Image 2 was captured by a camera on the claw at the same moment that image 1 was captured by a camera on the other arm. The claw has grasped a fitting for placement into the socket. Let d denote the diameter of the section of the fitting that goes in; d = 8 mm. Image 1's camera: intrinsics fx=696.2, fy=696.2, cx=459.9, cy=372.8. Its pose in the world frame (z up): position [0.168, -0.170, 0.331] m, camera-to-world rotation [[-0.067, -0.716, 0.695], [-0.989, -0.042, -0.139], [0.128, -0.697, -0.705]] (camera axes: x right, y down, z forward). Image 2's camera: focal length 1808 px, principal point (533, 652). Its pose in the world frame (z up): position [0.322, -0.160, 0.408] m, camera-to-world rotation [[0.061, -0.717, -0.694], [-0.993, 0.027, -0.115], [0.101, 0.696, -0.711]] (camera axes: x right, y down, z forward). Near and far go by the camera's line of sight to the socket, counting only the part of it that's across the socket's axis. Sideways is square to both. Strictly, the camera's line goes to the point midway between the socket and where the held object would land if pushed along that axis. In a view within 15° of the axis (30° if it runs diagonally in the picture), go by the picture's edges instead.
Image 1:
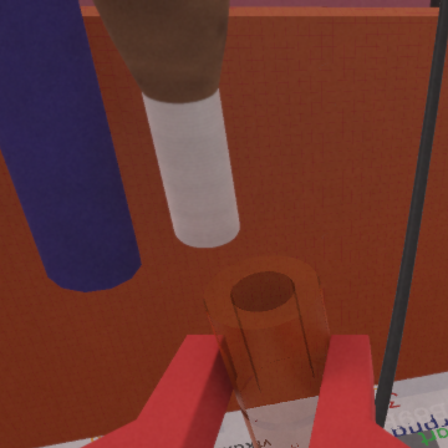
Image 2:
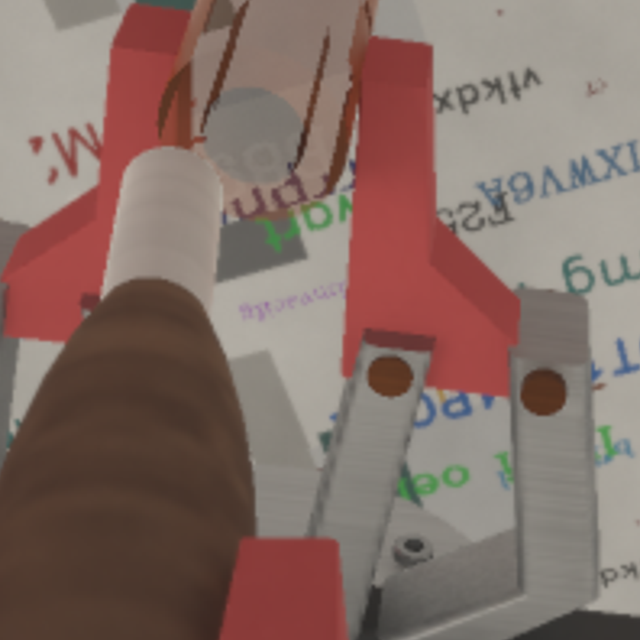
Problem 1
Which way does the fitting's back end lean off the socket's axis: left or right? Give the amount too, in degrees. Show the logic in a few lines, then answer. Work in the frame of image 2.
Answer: Tip at (173, 190)
30 mm back along its center line: (140, 420)
If it were straight, that would be at (97, 419)
The difference has a component of 40.8 px right
At about 15.19 px/mm, that's 40.8 / 15.19 = 2.7 mm
Its back end leans asin(2.7 / 30) = 5° that way, so its tip points left
=> 5° right
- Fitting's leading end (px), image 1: (208, 230)
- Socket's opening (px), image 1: (262, 290)
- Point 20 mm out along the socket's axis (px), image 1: (227, 159)
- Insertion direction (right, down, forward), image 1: [0.00, 0.69, 0.72]
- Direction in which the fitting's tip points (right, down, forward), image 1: [-0.10, 0.69, 0.71]
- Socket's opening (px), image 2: (253, 136)
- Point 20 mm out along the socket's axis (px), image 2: (216, 268)
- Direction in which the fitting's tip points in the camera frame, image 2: [-0.07, -0.70, 0.71]
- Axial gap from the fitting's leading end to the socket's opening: 9.9 mm
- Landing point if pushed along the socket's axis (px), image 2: (193, 128)
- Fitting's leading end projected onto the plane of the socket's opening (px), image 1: (226, 289)
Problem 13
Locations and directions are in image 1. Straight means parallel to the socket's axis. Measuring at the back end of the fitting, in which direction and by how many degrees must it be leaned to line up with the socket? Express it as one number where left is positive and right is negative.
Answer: +5°
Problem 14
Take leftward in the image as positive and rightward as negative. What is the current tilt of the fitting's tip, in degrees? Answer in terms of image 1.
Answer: 5°
